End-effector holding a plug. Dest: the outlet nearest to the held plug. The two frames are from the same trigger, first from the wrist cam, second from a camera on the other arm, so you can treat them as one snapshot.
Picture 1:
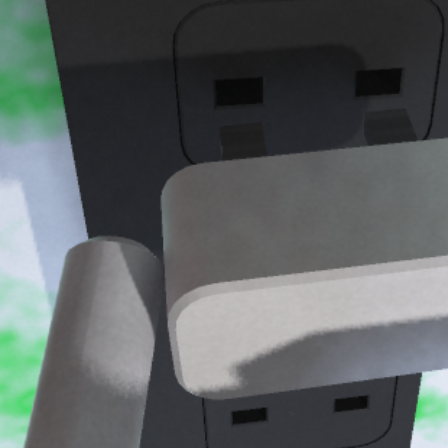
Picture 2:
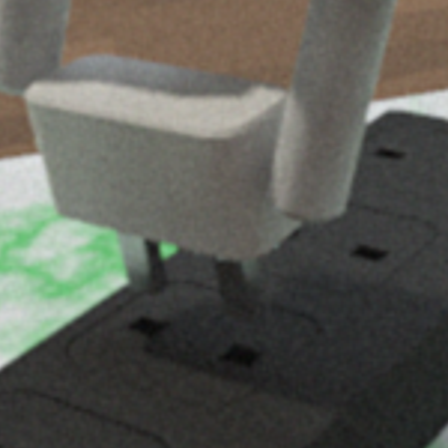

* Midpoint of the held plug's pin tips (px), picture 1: x=313, y=126
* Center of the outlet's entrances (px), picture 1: x=310, y=88
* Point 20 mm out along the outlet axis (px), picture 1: x=331, y=172
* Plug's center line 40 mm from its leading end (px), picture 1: x=364, y=320
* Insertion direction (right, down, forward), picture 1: [-0.17, -0.65, 0.74]
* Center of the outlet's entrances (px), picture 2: x=193, y=339
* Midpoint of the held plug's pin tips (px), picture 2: x=196, y=302
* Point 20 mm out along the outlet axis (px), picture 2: x=177, y=243
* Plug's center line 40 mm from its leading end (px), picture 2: x=156, y=98
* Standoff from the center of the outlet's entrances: 7 mm
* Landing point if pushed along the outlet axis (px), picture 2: x=201, y=335
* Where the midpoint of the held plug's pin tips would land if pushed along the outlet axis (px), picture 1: x=306, y=97
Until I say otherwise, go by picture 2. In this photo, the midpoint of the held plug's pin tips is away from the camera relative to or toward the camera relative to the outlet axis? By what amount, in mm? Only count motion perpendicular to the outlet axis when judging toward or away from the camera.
Away, 1 mm
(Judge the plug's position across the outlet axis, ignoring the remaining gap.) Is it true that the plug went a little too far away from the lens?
Yes
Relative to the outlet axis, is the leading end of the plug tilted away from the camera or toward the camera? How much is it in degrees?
Away, 2 degrees
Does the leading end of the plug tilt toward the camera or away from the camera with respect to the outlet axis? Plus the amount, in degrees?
Away, 2 degrees
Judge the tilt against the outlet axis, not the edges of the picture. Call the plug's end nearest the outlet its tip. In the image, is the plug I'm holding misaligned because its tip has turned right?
Yes
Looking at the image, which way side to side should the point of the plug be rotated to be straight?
Left
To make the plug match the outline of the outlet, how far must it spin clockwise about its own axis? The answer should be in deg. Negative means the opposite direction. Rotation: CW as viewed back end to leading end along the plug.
2
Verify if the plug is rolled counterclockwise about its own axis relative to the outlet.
Yes
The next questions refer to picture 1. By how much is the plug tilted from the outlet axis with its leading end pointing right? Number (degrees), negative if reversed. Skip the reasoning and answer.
-1
